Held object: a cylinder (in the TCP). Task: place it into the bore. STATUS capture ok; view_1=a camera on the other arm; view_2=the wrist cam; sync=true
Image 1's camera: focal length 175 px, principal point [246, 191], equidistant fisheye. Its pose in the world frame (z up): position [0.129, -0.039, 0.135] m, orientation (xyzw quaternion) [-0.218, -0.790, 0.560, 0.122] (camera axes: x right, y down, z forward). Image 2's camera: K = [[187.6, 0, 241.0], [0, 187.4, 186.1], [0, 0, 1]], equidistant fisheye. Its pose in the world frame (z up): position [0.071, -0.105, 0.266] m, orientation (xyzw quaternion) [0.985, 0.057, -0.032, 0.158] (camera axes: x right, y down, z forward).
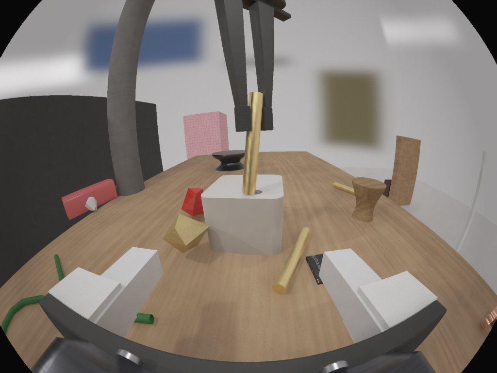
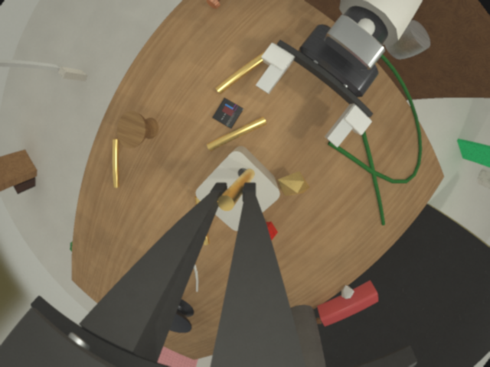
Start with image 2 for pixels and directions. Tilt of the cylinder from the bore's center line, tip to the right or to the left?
Right
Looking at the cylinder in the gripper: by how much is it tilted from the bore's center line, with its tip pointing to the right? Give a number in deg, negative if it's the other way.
+9
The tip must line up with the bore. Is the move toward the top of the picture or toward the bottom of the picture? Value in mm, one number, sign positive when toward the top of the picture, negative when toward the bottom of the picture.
+0.1
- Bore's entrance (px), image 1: [255, 192]
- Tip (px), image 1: [248, 192]
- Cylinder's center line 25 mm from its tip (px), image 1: [251, 160]
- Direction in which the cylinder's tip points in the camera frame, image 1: [-0.07, 0.96, 0.26]
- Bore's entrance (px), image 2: [243, 173]
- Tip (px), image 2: [249, 173]
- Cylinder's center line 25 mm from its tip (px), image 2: [244, 180]
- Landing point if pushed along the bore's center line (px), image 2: [249, 173]
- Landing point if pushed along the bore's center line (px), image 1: [248, 194]
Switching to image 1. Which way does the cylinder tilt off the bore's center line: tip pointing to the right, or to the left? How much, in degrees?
Left, 7°
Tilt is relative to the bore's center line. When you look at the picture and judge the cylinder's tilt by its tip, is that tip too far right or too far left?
The tip is too far left.
